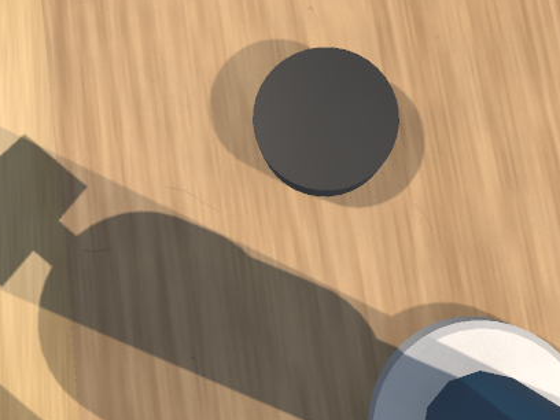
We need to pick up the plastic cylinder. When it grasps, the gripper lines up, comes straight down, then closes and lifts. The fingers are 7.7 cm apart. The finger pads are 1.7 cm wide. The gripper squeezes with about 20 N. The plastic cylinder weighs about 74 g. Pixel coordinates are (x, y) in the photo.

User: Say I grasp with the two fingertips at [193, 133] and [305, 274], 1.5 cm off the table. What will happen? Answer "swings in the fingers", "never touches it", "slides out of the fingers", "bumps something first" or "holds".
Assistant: never touches it
